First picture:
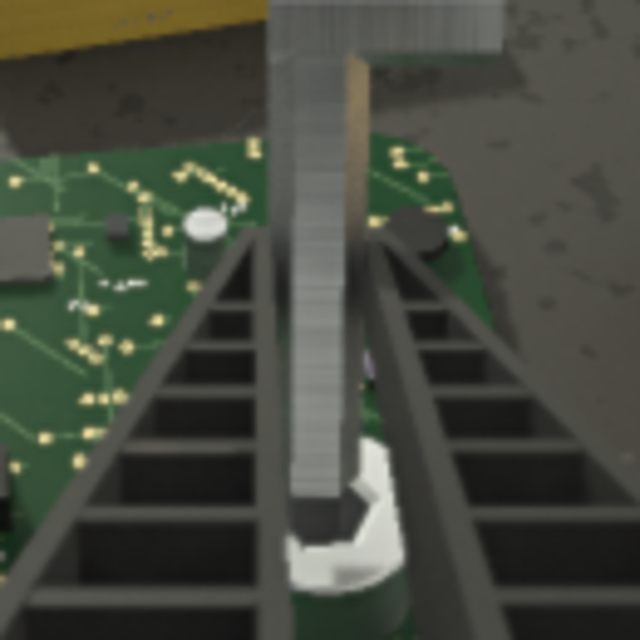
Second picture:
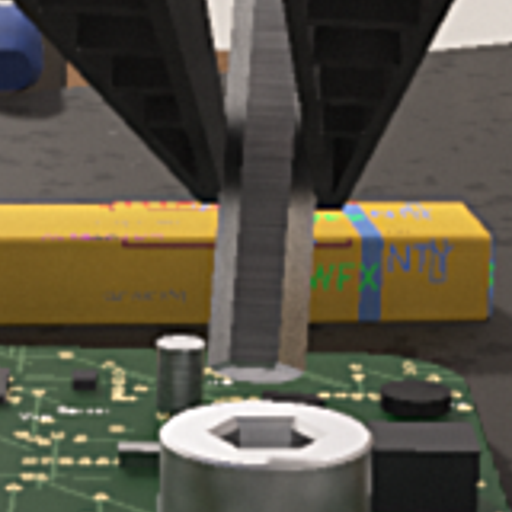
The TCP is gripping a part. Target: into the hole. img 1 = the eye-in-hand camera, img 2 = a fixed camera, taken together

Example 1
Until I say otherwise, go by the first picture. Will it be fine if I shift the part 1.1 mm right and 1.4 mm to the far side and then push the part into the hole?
Not yet. Tilt the part's rear end 27 degrees to the near side, pivoting on its tip. Turn it 6 degrees counterclockwise, as seen from its rear end. Then make that move, and guide it straight in.

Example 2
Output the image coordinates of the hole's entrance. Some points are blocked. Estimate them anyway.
[323, 505]

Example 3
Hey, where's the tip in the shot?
[313, 479]

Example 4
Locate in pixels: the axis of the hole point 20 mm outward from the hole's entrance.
[330, 371]

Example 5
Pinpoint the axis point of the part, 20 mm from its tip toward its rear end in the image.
[316, 280]

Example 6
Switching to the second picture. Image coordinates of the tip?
[255, 375]

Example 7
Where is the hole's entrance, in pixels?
[267, 432]

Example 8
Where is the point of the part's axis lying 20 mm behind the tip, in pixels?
[270, 162]

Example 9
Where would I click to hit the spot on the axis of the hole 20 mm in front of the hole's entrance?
[274, 221]

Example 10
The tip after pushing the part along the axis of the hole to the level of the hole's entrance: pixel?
[253, 436]

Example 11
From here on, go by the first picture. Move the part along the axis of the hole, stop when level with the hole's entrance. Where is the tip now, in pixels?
[312, 516]

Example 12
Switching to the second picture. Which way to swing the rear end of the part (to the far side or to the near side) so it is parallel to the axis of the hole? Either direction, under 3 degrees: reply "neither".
near side

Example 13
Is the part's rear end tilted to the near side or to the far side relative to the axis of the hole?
far side

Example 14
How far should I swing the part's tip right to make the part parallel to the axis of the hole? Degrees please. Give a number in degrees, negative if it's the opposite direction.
2

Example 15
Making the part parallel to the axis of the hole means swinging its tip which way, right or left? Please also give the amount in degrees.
2 degrees right
